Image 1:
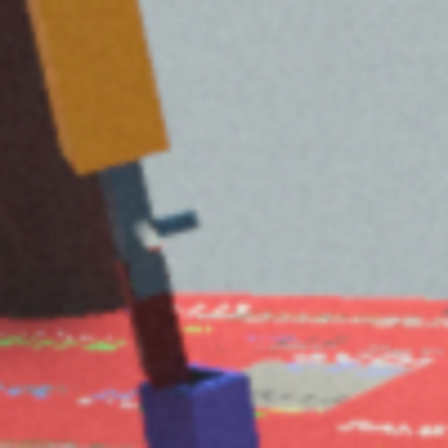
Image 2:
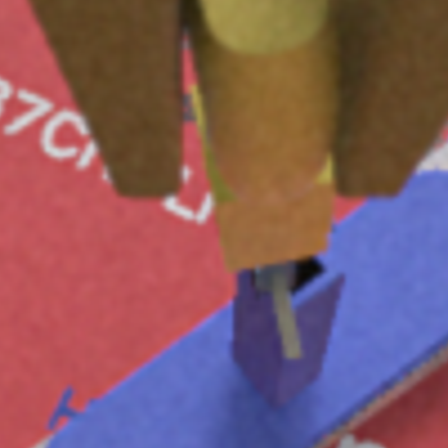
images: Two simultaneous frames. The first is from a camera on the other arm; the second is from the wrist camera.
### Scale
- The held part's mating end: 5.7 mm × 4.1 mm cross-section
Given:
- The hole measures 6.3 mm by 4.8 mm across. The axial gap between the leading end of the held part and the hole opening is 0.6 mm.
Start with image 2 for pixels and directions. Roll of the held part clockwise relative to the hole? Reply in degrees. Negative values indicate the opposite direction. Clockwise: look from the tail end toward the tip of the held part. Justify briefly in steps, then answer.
Across its tip, its midline runs from (249, 274) to (288, 266)
Matched to the hole, that would run from (253, 282) to (284, 258)
So it's rolled about 26° clockwise
Answer: 26
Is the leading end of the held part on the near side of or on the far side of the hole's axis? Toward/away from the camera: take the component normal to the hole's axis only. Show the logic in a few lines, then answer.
Image 2: tip at (268, 270), hole at (291, 261)
Image 1: tip at (167, 377), hole at (191, 376)
Let g be the gap along the axis, d the offset away from image 2's camera, and s the offset to the right in image 2
s ≈ -2.2 mm
In image 2 it looks -1.3 mm out along the axis: 0.34 g + 0.94 d + 0.02 s = -1.3
In image 1 it looks 0.3 mm out along the axis: 0.97 g + 0.25 d - 0.04 s = 0.3
Solving: g = 0.6 mm, d = -1.6 mm
Answer: Near side
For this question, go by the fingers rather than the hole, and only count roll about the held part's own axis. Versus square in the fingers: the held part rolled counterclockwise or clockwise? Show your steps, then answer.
Across its tip, its midline runs from (249, 274) to (288, 266)
Square in the fingers, that would run from (248, 270) to (288, 270)
So it's rolled about 12° counterclockwise
Answer: Counterclockwise
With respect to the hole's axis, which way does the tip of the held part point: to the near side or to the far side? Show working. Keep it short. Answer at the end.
If it were straight, the held part would be seen about 20° from end-on
It's seen about 12° from end-on
Its tail end leans 20 - 12 = 8° to the near side, so its tip points to the far side
Answer: Far side
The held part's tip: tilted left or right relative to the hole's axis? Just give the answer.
Right
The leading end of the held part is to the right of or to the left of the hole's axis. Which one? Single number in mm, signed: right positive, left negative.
-2.2
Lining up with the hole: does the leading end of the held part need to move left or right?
Right
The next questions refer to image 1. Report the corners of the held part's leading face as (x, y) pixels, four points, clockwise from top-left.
(141, 374), (180, 363), (193, 381), (153, 392)
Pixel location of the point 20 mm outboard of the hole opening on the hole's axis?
(159, 183)
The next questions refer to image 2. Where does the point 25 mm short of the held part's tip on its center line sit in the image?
(266, 210)
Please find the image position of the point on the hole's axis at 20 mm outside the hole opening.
(302, 187)
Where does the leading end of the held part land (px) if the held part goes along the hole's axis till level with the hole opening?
(268, 272)
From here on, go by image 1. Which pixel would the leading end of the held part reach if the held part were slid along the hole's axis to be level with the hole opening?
(167, 383)
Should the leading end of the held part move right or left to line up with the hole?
Right
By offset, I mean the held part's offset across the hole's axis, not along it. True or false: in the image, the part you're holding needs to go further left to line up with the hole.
False
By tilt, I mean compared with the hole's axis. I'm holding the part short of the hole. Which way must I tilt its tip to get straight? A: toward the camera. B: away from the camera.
A
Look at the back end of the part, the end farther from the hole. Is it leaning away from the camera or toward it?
Toward it
